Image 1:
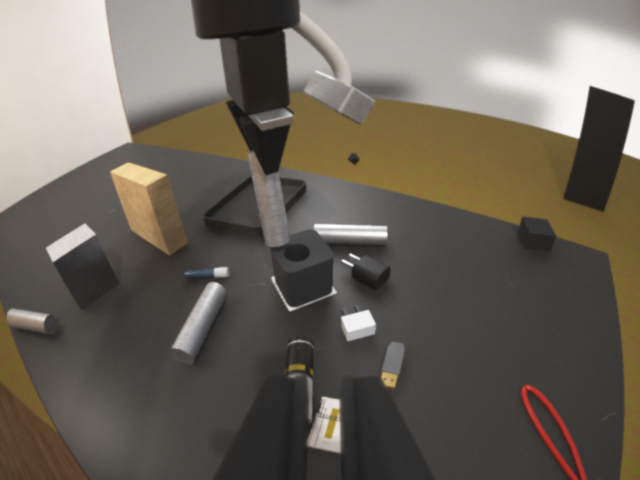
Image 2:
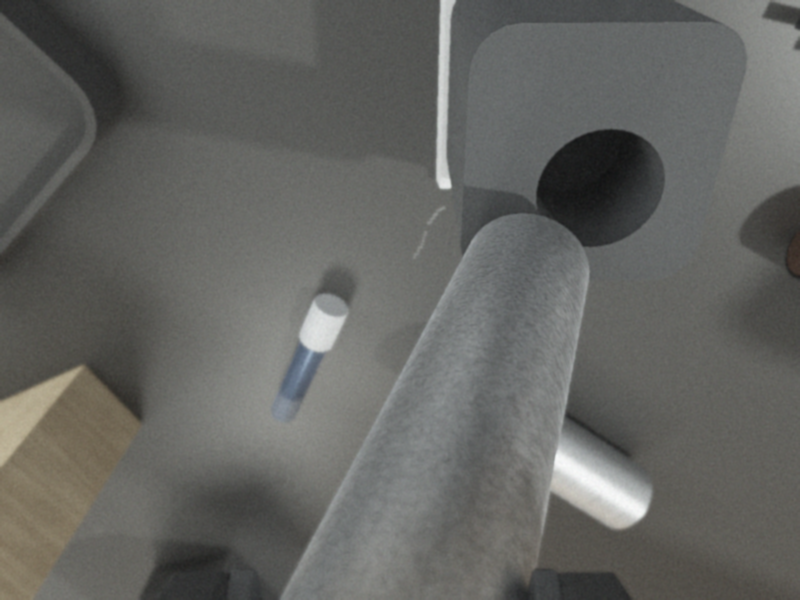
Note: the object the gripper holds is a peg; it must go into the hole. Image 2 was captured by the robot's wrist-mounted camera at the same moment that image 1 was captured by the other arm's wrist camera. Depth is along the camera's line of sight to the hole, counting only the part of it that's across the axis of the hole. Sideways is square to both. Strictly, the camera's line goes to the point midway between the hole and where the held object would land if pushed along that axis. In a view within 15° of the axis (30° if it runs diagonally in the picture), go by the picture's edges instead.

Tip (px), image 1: (277, 241)
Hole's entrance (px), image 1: (296, 252)
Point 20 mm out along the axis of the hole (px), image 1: (295, 235)
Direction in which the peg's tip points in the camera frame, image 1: [0.12, 0.90, 0.41]
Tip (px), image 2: (525, 270)
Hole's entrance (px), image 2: (599, 191)
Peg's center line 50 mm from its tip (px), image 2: (458, 461)
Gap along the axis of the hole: 7.6 mm
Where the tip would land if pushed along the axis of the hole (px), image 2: (519, 250)
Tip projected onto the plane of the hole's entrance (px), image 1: (278, 247)
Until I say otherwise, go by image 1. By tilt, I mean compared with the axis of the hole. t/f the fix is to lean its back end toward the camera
true
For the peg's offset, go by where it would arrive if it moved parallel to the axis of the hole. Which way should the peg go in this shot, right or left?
It should go right.
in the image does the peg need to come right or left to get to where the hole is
right
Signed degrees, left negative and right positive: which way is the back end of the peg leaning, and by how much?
-5°
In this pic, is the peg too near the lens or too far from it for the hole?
Too far
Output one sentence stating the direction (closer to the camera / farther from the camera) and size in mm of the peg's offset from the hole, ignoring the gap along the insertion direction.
The peg is 9.0 mm farther from the camera.
